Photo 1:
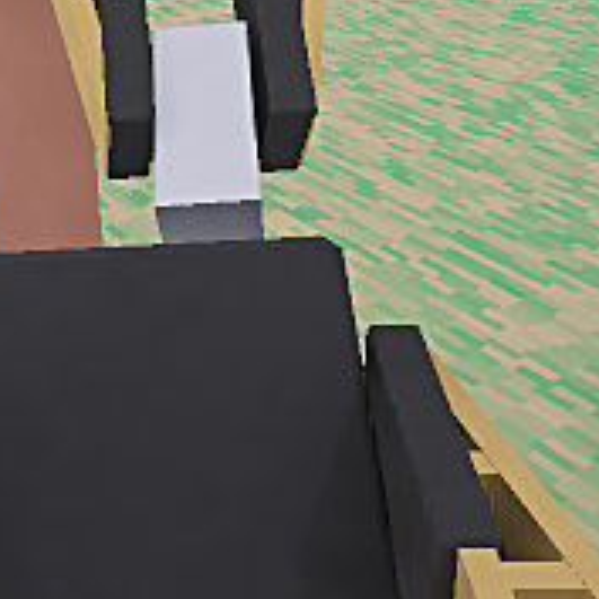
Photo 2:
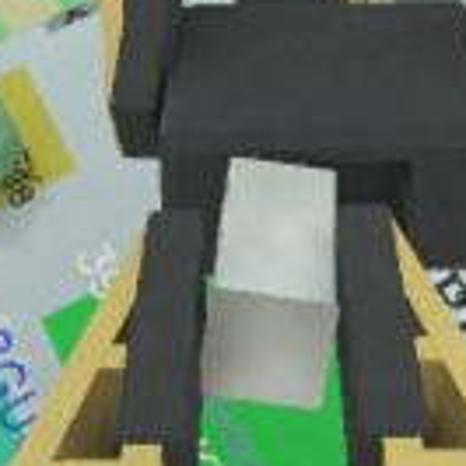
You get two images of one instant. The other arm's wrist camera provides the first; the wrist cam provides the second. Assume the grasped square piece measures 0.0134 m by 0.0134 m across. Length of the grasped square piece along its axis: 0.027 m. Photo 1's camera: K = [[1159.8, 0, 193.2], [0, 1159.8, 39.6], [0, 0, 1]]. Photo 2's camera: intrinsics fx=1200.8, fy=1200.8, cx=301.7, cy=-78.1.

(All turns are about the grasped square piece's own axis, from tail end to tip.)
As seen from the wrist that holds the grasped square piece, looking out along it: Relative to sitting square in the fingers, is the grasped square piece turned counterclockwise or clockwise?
Clockwise
